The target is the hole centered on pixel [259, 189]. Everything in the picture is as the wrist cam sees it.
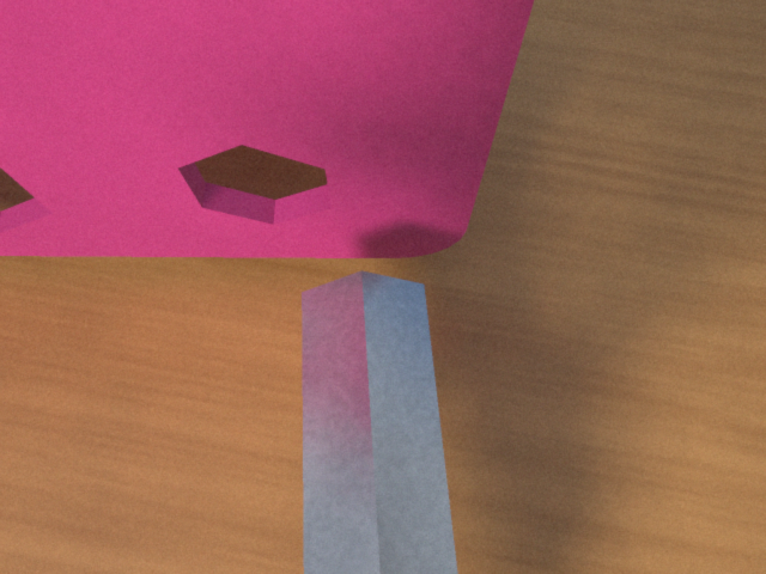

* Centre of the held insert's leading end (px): (364, 304)
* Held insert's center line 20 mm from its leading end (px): (372, 430)
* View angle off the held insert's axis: 63°
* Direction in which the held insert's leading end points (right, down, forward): [-0.07, -0.88, 0.47]
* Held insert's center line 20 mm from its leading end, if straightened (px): (361, 435)
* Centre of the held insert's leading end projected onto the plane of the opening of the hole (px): (365, 229)
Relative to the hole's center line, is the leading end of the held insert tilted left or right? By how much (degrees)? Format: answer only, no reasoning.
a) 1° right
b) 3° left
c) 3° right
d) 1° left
b
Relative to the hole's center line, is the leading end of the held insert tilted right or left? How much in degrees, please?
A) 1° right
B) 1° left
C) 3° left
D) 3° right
C
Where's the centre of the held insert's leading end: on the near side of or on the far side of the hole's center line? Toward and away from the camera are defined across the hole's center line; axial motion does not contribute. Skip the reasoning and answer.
Far side
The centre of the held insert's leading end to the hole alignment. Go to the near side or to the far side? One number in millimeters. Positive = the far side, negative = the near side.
-11
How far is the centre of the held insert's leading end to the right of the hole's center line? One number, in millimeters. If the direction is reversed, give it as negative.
16
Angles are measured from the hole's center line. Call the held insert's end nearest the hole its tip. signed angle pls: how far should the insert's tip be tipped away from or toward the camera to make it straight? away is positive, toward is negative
-9°
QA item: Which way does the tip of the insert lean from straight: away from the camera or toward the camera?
The tip leans 9° away from the camera.
